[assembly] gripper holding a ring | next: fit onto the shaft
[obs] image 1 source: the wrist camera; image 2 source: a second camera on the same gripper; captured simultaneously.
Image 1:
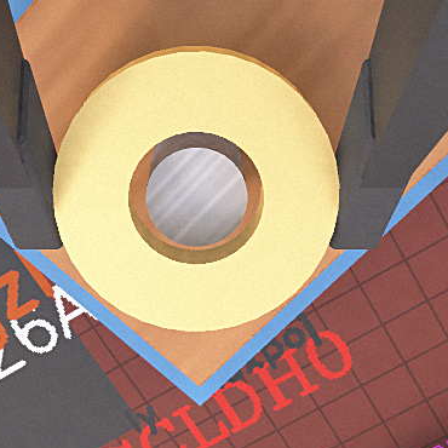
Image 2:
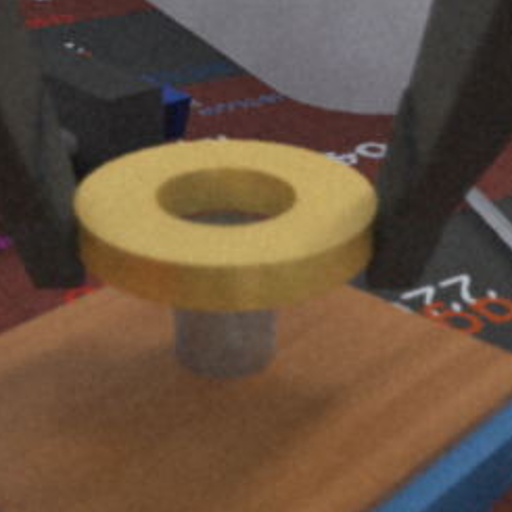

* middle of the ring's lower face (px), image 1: (196, 187)
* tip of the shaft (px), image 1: (196, 198)
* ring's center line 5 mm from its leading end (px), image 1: (196, 198)
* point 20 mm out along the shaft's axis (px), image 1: (196, 247)
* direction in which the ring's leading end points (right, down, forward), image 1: [0.00, -0.41, 0.91]
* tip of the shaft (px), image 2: (225, 235)
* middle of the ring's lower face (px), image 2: (225, 239)
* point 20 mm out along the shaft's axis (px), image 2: (225, 69)
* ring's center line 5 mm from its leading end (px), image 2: (225, 200)
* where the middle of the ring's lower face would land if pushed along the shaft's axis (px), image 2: (225, 240)
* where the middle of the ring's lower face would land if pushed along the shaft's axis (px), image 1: (196, 187)

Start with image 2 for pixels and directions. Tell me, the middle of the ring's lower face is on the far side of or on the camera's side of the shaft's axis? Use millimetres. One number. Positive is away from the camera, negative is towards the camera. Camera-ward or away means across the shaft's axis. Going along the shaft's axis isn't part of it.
-1.4

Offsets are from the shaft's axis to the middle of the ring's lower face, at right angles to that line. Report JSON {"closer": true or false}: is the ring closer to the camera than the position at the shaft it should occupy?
{"closer": true}

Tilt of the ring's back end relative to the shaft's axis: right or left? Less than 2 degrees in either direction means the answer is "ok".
ok

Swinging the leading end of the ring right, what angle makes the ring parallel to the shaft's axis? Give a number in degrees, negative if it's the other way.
0

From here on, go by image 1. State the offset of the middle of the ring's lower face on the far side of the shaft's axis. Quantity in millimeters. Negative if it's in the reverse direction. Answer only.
-1.4

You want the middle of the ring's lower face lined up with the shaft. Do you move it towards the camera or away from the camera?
away
